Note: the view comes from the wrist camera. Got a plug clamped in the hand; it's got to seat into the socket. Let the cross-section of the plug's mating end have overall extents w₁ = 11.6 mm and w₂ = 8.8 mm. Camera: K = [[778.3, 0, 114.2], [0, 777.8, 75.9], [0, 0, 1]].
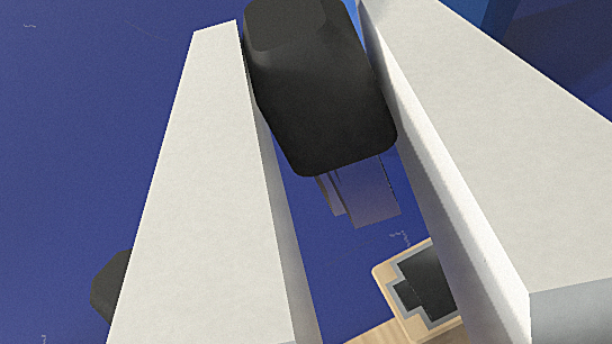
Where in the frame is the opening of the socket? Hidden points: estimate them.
(434, 281)
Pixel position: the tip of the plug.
(368, 192)
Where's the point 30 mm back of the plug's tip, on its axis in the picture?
(296, 42)
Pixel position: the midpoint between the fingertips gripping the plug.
(305, 50)
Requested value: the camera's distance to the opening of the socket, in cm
12.7 cm
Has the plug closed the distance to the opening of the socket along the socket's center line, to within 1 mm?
No
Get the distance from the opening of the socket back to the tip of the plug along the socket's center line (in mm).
16 mm
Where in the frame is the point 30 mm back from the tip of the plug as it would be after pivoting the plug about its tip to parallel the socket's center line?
(273, 44)
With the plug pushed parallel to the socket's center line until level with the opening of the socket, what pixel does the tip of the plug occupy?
(409, 256)
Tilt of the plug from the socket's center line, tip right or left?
Left
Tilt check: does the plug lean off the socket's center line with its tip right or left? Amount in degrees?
Left, 4.8°
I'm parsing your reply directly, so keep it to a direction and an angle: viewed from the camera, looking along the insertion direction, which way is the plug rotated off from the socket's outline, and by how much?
clockwise 9.2°
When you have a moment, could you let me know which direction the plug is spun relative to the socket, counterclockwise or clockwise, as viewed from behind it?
Clockwise
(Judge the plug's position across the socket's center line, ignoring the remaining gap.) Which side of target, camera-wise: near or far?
Far.
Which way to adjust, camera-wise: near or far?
Near.
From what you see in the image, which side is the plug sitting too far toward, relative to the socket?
The left
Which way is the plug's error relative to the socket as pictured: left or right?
Left
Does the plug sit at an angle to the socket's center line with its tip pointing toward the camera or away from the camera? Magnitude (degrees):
Away, 3.8°
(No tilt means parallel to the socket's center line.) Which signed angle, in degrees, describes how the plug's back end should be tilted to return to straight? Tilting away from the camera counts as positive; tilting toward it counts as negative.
+3.8°
